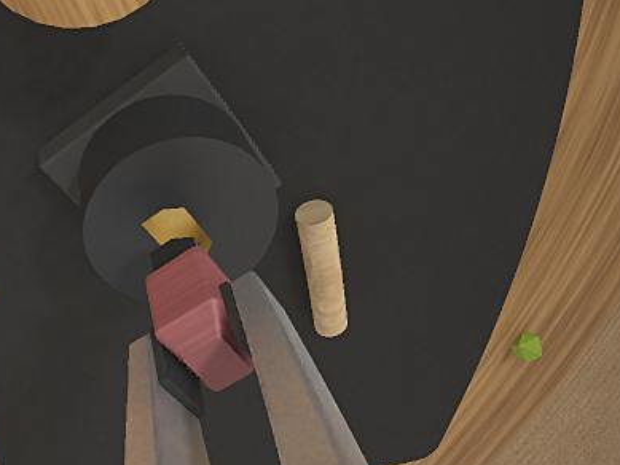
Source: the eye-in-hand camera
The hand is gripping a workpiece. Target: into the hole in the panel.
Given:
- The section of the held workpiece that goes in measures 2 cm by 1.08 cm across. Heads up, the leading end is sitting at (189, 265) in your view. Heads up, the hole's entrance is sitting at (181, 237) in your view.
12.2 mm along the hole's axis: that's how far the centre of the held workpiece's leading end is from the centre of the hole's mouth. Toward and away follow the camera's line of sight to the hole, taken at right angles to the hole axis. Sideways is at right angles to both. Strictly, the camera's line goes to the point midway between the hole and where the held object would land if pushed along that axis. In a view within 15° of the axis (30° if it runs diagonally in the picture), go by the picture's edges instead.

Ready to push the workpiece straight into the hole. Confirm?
Yes. It's lined up and straight, so slide it straight in.
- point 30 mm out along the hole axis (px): (203, 313)
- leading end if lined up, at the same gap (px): (189, 265)
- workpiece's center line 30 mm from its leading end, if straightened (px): (213, 351)
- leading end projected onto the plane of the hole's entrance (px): (181, 237)
